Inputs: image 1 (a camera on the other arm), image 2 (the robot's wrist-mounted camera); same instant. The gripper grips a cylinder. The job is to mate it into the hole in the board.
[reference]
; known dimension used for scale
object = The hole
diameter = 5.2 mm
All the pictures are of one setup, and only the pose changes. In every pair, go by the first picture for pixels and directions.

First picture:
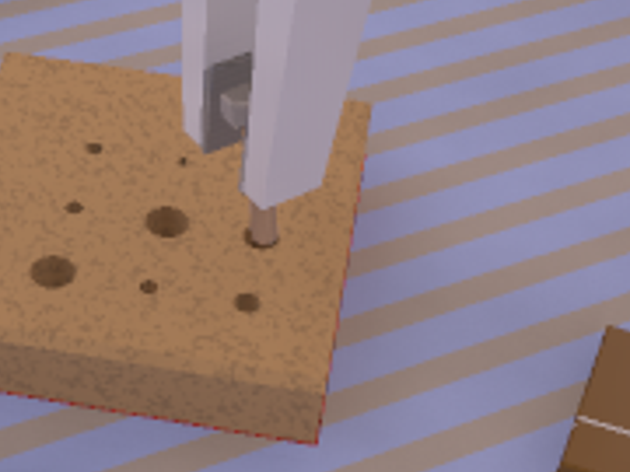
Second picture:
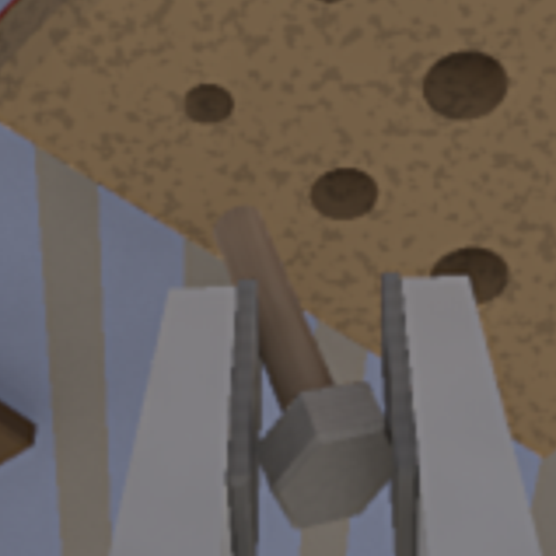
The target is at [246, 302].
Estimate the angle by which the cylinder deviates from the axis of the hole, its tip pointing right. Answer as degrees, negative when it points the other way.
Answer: 11
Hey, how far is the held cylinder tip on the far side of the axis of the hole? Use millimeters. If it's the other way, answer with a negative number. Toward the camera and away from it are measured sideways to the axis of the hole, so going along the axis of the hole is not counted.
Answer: 6
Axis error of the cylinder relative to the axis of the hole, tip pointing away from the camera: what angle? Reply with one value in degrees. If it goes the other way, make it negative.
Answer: -16
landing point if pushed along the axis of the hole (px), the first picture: [259, 283]

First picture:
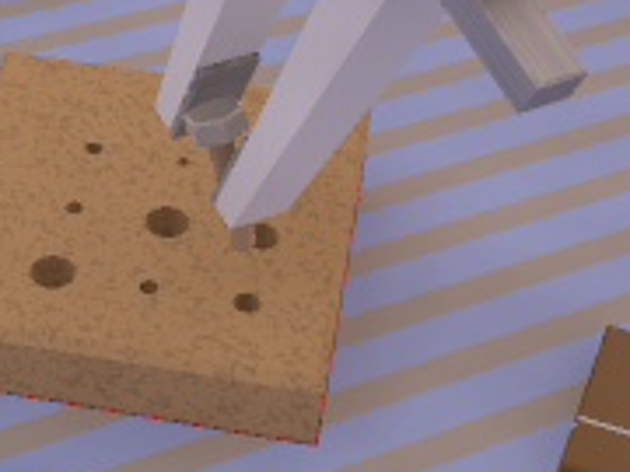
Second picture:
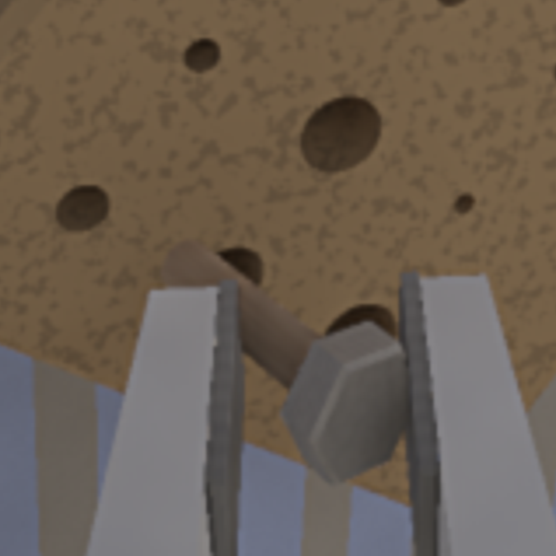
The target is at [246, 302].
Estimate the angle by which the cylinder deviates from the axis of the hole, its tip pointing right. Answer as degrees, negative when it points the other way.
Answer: 17
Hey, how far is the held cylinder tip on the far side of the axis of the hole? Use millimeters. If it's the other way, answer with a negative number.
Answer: 9
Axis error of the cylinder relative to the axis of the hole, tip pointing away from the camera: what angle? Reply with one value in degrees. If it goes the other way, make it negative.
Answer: -12
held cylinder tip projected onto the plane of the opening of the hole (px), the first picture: [241, 269]

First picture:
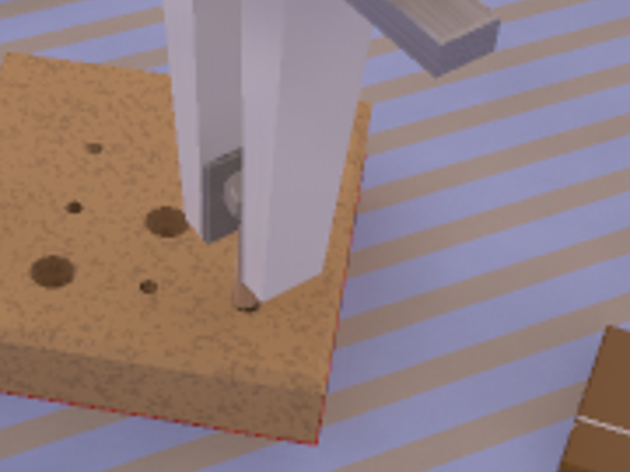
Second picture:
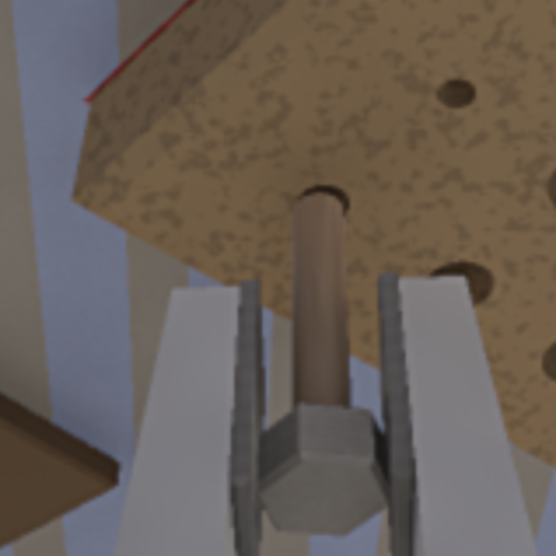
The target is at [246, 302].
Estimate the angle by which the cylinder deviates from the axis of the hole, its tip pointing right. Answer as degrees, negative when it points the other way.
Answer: 0
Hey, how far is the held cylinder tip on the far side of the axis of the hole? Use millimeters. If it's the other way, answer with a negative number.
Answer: -1
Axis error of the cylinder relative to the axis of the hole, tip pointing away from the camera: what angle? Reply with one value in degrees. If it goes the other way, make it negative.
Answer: 0
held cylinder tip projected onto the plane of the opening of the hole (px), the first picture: [243, 306]

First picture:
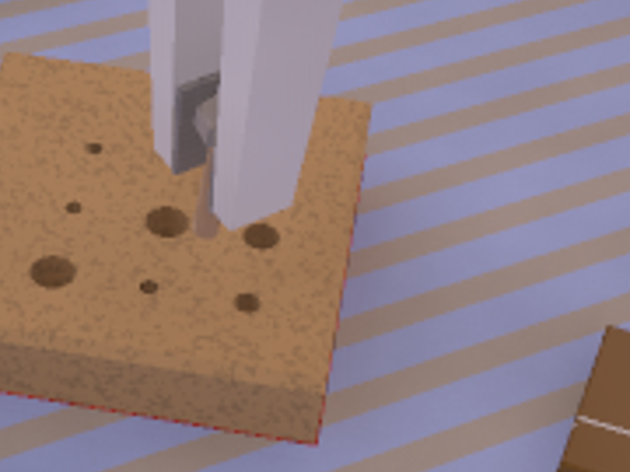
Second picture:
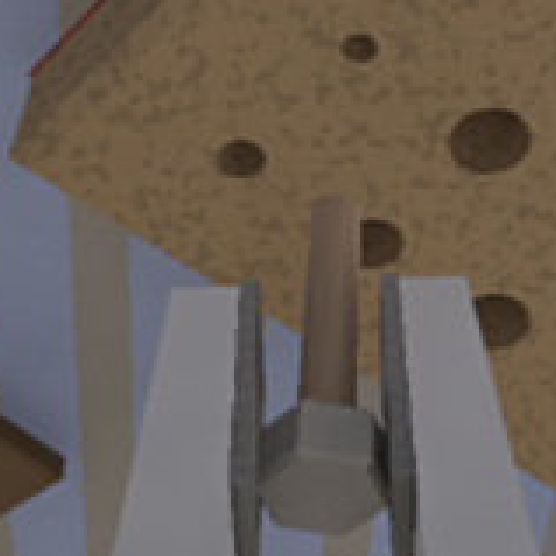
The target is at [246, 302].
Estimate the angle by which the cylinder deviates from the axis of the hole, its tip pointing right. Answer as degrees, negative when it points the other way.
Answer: -5
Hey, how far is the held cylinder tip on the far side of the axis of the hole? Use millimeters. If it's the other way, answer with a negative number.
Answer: 5
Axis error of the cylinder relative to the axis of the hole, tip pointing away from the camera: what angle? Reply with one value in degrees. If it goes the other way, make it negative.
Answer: 1
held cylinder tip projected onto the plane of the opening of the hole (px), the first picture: [200, 278]
